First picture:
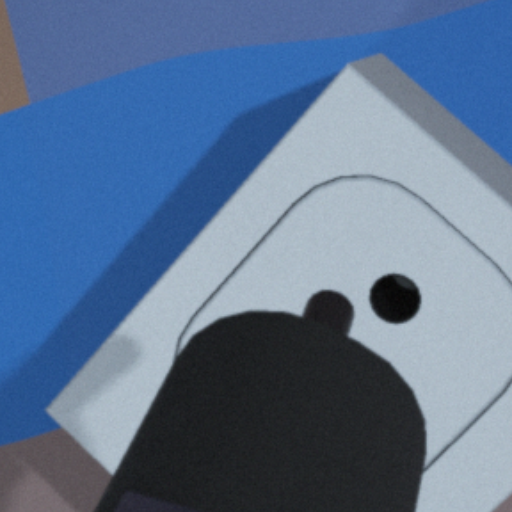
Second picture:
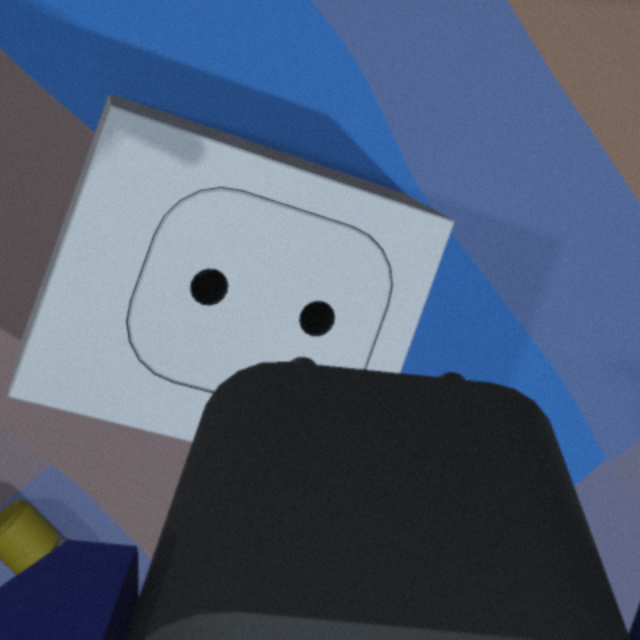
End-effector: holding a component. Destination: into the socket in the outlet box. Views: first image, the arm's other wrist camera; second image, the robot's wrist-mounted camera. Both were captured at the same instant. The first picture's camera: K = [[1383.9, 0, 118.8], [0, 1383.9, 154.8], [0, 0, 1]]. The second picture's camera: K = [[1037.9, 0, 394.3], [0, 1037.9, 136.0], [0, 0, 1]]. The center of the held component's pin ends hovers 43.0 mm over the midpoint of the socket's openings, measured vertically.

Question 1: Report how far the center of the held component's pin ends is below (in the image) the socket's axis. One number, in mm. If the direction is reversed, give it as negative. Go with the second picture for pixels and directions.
-0.9

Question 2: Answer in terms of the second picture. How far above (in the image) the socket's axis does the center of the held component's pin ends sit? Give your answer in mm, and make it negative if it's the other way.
0.9

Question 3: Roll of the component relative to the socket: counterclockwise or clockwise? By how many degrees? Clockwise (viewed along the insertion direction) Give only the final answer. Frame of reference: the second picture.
Counterclockwise, 14°

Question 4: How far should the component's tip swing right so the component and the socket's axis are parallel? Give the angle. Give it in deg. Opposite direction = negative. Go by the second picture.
-14

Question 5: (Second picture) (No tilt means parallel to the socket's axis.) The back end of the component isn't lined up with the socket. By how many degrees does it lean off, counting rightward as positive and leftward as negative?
-14°

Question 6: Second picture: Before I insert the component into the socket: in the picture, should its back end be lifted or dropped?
Lifted

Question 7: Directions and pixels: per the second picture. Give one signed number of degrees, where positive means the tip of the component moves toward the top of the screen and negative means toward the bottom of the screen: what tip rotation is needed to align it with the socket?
-5
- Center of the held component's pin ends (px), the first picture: [288, 389]
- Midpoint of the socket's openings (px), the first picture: [342, 353]
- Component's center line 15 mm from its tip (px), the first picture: [253, 483]
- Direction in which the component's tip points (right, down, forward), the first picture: [0.30, -0.37, 0.88]
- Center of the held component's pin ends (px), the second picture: [376, 378]
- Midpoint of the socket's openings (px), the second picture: [264, 303]
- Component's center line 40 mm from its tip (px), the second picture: [380, 568]
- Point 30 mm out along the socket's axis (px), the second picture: [297, 359]
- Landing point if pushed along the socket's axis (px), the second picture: [310, 294]
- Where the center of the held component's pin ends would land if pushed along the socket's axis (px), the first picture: [358, 292]
